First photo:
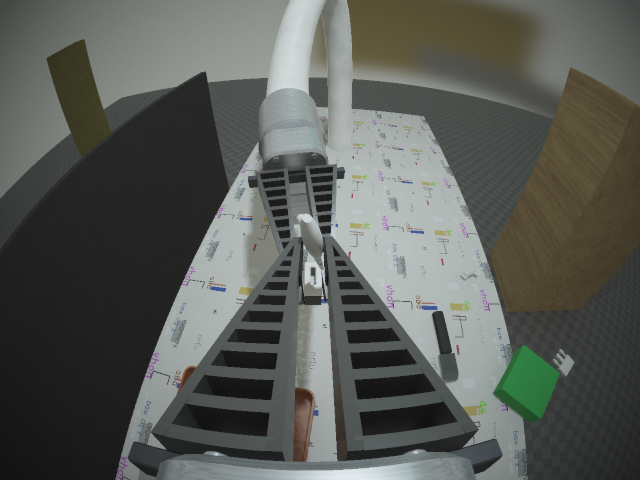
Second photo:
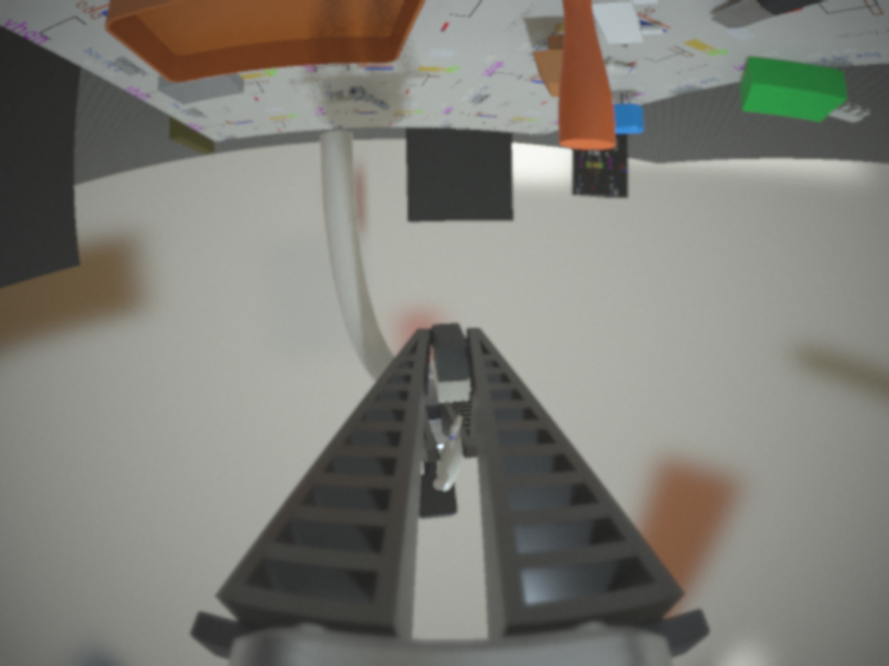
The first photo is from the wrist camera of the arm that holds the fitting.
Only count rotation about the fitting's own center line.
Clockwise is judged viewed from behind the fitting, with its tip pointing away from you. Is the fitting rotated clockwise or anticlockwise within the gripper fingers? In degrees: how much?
24 deg anticlockwise

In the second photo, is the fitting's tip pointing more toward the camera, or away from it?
toward

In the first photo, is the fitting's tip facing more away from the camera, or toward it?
away

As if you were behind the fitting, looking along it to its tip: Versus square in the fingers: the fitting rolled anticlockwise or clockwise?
anticlockwise
